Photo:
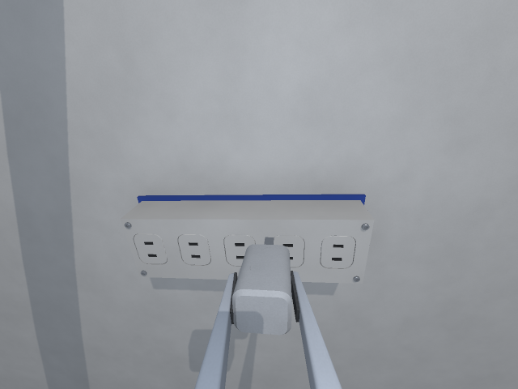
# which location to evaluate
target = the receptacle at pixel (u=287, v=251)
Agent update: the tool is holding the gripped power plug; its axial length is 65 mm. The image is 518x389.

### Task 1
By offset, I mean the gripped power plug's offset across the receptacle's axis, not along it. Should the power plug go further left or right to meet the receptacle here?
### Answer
right
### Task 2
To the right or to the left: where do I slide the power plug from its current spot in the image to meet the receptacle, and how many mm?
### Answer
To the right, 14.0 mm
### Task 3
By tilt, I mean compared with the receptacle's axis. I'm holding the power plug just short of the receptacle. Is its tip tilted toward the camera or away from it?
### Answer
Away from the camera.
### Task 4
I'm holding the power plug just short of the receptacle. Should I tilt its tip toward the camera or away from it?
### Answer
Toward the camera.
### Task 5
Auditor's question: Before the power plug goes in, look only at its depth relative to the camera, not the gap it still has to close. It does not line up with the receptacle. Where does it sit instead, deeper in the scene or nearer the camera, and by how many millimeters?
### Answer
Nearer the camera, 13.6 mm
